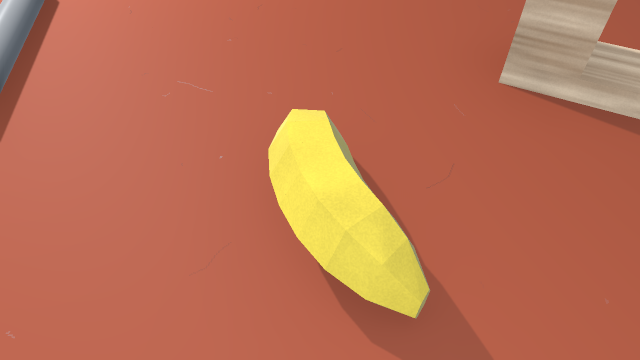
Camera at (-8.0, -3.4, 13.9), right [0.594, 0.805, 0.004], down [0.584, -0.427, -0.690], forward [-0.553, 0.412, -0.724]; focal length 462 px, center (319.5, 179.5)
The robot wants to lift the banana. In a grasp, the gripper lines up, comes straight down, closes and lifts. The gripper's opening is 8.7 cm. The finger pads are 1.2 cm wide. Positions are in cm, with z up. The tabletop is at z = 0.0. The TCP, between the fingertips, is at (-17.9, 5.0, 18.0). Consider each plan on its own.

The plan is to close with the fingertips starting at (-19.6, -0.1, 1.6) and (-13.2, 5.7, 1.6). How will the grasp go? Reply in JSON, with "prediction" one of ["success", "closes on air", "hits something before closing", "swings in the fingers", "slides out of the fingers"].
{"prediction": "slides out of the fingers"}

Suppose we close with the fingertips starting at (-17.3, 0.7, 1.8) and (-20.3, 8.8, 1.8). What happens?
It slips out of the fingers as they lift.

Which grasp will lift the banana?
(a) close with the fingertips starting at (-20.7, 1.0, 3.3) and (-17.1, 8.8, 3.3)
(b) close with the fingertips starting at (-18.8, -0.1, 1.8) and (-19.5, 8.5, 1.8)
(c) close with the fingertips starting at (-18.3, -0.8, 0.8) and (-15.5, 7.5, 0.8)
(c)

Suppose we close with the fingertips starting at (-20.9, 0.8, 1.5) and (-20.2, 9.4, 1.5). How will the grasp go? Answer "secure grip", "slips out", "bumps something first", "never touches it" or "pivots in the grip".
slips out

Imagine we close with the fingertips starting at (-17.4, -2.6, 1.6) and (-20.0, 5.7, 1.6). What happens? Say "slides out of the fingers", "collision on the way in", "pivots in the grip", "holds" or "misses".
collision on the way in

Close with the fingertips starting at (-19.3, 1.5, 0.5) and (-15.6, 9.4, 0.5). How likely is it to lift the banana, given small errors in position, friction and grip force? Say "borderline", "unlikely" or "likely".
likely
